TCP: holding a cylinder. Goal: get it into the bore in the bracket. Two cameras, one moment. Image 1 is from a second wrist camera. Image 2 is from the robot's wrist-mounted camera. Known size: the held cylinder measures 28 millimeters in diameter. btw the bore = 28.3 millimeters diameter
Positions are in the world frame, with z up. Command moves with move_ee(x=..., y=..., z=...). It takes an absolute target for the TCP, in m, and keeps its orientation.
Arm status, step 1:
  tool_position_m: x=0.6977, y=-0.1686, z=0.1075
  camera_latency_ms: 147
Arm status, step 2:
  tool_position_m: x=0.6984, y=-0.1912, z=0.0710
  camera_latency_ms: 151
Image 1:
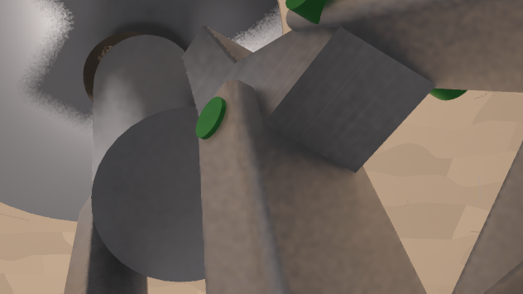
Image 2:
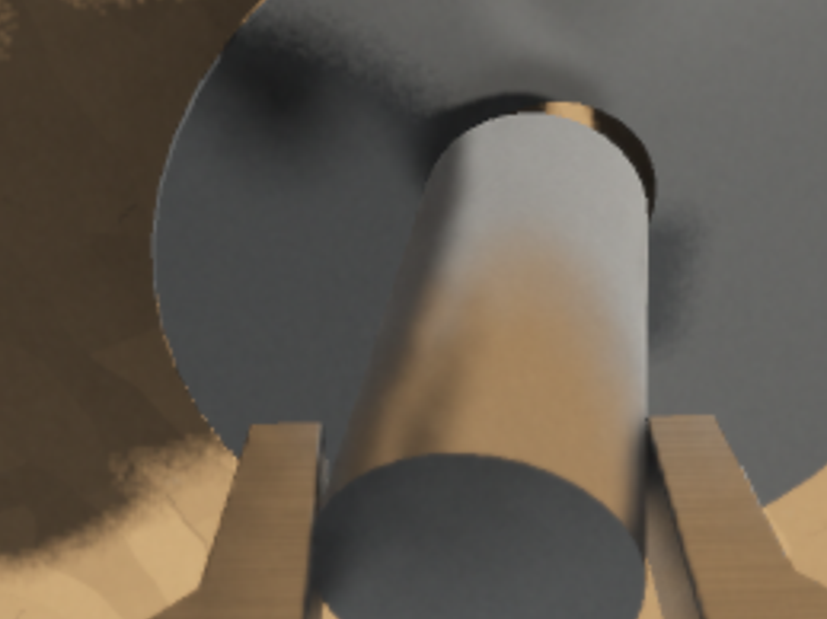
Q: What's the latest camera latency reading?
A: 151 ms
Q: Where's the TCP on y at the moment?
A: -0.1912 m
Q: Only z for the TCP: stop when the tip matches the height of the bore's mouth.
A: move_ee(x=0.6984, y=-0.1912, z=0.0628)
